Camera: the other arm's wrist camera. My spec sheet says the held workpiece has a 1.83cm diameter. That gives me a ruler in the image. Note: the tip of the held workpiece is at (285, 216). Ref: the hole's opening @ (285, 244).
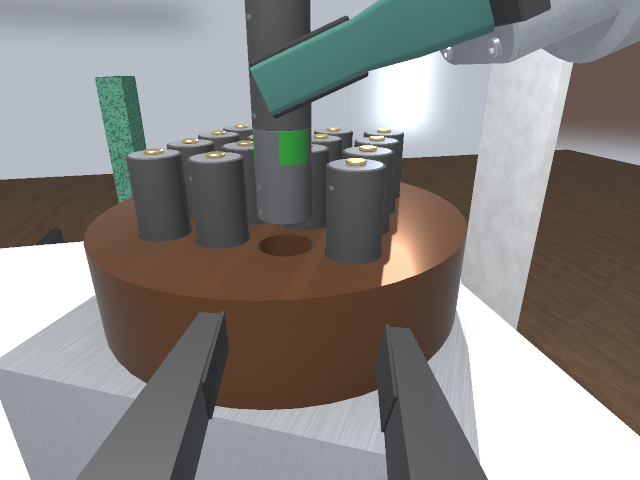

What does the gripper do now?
It's lined up and straight, so slide it straight in.
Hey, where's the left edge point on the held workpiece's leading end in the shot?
(257, 216)
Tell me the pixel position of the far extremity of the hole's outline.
(285, 234)
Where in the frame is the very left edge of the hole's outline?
(257, 245)
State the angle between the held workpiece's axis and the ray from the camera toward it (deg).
71
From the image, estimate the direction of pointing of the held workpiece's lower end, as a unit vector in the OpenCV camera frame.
[0.00, 0.92, 0.38]
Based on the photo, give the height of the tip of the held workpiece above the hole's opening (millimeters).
10.5
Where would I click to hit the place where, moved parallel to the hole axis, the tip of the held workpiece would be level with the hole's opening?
(286, 244)
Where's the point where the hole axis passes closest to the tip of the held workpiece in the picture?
(284, 216)
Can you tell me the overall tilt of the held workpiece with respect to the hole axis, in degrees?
0
